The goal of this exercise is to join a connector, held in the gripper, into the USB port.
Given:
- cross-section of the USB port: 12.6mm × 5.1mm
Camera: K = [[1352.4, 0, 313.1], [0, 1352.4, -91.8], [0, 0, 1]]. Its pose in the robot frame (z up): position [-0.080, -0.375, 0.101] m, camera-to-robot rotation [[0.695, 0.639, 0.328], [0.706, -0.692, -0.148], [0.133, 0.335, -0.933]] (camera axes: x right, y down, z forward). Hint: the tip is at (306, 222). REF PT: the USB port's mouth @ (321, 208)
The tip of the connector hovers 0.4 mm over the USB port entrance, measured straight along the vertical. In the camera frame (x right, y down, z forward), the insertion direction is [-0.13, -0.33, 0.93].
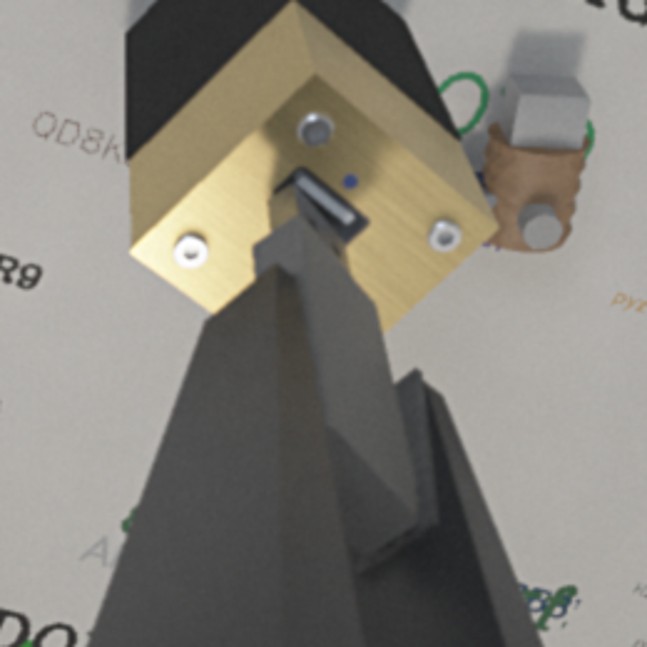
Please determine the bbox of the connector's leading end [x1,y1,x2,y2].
[265, 181, 346, 262]
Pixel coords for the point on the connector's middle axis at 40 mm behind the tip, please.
(338, 432)
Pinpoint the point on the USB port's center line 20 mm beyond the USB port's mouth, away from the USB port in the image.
(345, 300)
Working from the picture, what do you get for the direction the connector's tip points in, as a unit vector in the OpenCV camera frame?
[-0.09, -0.32, 0.94]
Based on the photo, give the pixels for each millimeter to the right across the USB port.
7.7
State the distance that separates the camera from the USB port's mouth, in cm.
18.1 cm
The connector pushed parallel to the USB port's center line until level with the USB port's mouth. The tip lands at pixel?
(305, 220)
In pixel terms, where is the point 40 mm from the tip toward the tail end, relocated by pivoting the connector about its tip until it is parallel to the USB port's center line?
(355, 436)
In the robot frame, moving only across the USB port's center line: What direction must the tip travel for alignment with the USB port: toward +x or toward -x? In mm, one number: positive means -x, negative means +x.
-0.2
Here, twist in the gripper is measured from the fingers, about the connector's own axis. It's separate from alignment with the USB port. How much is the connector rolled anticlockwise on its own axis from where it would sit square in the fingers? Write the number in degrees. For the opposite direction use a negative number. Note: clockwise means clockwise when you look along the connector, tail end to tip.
-10
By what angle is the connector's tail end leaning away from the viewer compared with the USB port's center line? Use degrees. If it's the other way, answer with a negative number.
-1
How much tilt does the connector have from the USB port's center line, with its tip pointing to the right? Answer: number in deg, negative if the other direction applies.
2
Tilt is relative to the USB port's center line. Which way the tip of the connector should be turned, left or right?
It should be turned to the left.
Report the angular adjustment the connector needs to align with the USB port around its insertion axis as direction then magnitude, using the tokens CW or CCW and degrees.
CCW 10
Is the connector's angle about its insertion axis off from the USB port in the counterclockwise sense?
No.
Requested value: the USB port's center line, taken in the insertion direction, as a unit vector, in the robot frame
[0.00, 0.00, -1.00]
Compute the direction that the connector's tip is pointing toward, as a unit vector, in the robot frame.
[0.04, 0.02, -1.00]
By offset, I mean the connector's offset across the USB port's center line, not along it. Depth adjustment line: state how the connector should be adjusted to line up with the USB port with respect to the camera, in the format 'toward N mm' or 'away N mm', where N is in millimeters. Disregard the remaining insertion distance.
toward 1.3 mm
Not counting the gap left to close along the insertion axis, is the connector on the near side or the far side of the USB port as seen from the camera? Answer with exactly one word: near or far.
far
